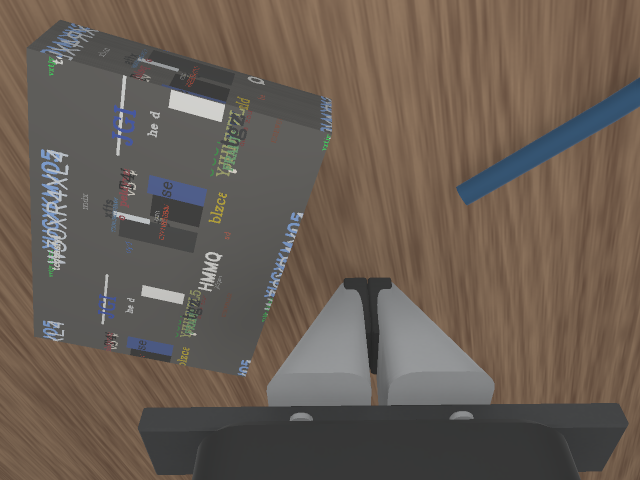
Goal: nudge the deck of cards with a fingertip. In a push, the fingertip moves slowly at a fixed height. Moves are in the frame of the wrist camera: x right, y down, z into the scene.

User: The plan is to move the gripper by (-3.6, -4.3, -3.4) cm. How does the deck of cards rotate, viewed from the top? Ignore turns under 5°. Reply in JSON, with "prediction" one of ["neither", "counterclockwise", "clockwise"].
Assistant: {"prediction": "counterclockwise"}

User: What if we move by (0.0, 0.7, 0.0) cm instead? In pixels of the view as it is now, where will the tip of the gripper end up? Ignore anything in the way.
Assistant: (366, 321)

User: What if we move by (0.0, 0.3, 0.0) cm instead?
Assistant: (366, 308)
